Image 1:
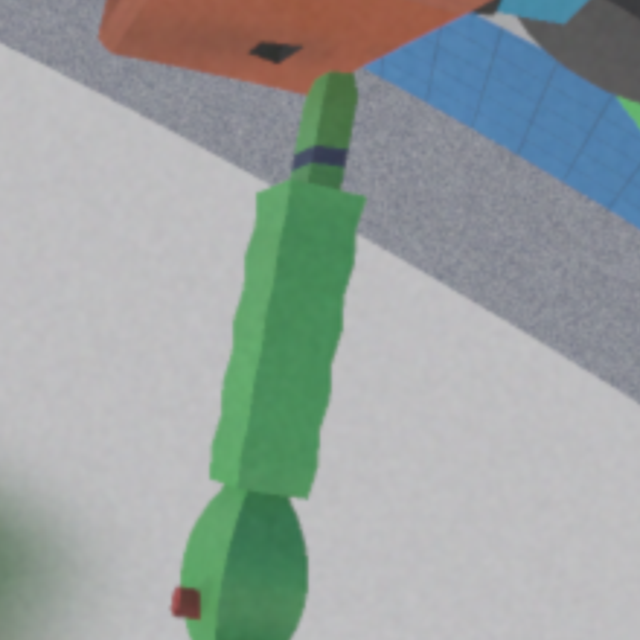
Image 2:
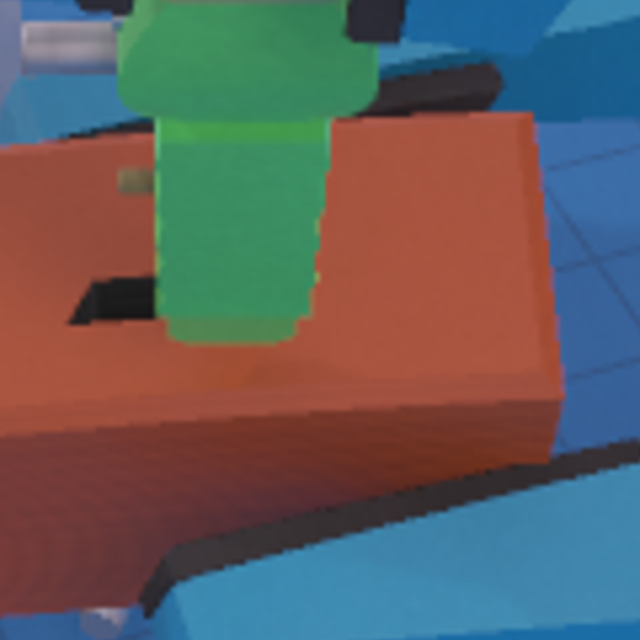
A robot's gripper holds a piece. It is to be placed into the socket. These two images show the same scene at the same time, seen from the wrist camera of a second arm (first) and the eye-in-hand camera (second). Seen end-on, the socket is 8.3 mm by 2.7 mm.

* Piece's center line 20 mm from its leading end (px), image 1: [278, 369]
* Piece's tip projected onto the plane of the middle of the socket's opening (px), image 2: [232, 344]
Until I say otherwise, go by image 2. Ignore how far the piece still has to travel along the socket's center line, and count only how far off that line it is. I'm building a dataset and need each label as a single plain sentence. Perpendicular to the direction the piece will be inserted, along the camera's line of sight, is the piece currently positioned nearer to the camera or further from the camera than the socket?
It is positioned nearer to the camera.
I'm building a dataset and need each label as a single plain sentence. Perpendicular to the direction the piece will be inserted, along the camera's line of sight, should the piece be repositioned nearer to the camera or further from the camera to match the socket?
It should be repositioned further from the camera.
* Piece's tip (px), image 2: [230, 331]
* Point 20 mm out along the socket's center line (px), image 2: [109, 138]
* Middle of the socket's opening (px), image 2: [137, 298]
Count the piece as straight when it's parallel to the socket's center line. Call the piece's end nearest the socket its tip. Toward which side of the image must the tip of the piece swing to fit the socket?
Right
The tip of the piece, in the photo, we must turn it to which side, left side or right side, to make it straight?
right
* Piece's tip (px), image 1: [332, 77]
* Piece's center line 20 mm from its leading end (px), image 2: [239, 172]
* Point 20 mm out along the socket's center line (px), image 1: [217, 329]
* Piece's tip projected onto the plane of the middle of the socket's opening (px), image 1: [337, 50]
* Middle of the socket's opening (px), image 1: [272, 51]
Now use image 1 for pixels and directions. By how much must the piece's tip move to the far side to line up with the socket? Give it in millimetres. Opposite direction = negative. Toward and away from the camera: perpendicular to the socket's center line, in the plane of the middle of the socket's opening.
4
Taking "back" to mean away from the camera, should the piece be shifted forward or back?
back
